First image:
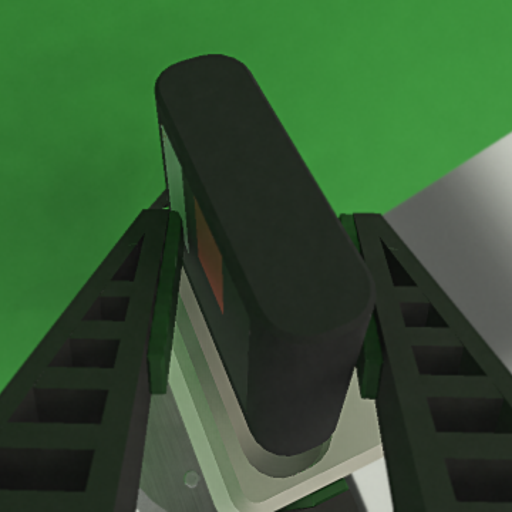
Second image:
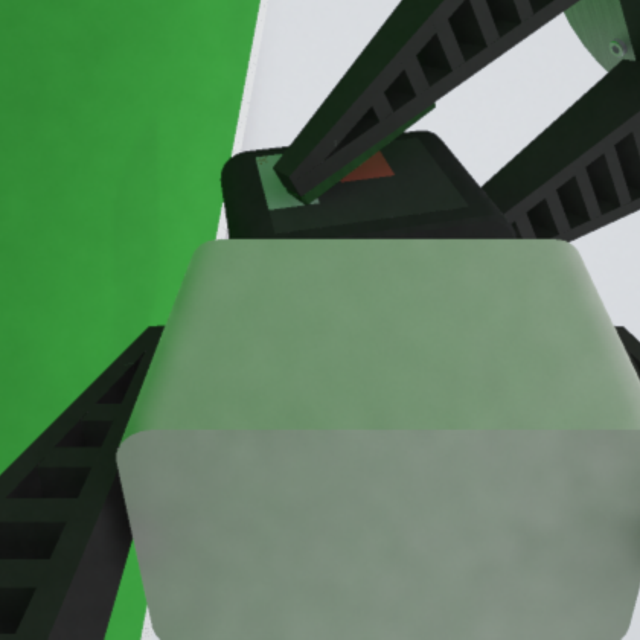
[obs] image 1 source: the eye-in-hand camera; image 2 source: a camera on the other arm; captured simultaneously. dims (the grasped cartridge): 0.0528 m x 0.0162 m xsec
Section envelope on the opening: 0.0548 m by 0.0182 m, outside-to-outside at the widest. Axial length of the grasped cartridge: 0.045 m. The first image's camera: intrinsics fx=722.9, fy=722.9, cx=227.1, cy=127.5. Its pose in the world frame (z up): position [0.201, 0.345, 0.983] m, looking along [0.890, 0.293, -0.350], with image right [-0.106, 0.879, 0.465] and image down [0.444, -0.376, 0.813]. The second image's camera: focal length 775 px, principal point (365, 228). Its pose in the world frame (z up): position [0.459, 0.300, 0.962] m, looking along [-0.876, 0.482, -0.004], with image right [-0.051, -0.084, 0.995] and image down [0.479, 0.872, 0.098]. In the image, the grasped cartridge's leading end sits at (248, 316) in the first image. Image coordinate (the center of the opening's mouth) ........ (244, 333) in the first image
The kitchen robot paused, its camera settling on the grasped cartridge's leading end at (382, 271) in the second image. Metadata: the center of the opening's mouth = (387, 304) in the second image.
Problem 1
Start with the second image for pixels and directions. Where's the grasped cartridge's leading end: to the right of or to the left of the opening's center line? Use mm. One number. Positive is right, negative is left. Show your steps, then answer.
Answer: Leading end at (382, 271), opening at (387, 304)
Gap along the axis ≈ 10.7 mm
Pushed straight in, it lands at (383, 304)
Its miss has a component of 4.6 px left
Scale that way ≈ 5.85 px/mm
Offset = 4.6 / 5.85 = 0.8 mm
Answer: -0.8
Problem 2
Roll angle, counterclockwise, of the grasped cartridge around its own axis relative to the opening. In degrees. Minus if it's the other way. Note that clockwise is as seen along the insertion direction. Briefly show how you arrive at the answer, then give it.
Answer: Across its leading end, its midline runs from (241, 292) to (513, 251)
Matched to the opening, that would run from (241, 288) to (513, 255)
So it's rolled about 2° clockwise
Answer: -2
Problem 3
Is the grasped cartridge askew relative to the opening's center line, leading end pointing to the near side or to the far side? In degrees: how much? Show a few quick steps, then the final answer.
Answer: Leading end at (382, 271)
30 mm back along its center line: (348, 199)
If it were straight, that would be at (379, 197)
The difference has a component of 1.3 px to the near side
At about 4.13 px/mm, that's 1.3 / 4.13 = 0.3 mm
Its tail end leans asin(0.3 / 30) = 1° that way, so its leading end points to the far side
Answer: Far side, 1 degree
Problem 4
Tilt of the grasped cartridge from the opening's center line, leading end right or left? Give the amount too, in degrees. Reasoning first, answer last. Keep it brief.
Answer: Leading end at (382, 271)
30 mm back along its center line: (348, 199)
If it were straight, that would be at (379, 197)
The difference has a component of 30.8 px left
At about 4.62 px/mm, that's 30.8 / 4.62 = 6.7 mm
Its tail end leans asin(6.7 / 30) = 13° that way, so its leading end points right
Answer: Right, 13 degrees
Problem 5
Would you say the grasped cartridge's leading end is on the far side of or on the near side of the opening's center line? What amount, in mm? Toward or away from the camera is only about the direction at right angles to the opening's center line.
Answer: 0.0 mm
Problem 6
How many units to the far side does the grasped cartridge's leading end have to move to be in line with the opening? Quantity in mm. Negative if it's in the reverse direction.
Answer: 0.0
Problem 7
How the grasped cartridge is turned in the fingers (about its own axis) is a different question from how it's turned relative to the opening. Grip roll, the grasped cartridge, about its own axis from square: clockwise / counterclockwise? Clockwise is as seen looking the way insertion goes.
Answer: Counterclockwise
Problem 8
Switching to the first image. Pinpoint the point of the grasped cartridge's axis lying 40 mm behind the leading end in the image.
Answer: (252, 192)
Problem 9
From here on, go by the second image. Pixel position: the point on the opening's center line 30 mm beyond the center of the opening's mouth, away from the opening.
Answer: (384, 221)
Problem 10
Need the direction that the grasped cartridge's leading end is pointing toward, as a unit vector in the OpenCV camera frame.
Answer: [0.22, 0.47, -0.85]
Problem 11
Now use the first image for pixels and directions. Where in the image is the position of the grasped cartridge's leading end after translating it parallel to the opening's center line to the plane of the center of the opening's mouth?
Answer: (242, 329)
